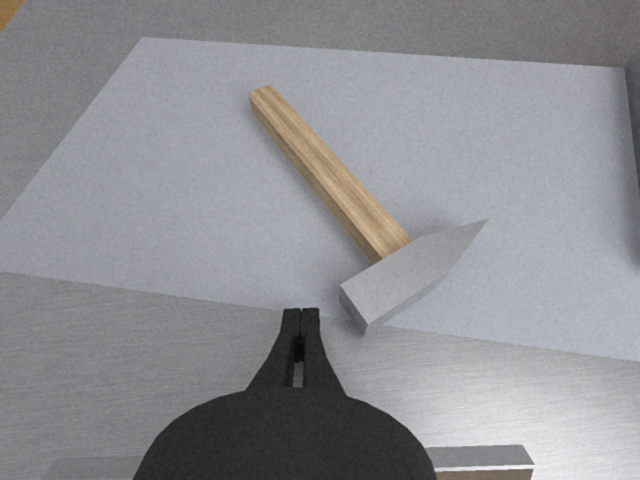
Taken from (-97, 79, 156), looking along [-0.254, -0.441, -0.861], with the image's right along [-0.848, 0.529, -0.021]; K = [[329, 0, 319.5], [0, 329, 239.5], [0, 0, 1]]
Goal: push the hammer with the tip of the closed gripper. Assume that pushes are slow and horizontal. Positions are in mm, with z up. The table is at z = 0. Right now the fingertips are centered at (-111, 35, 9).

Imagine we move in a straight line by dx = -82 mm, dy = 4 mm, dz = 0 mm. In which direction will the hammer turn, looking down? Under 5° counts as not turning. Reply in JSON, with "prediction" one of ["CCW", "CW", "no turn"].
{"prediction": "CCW"}
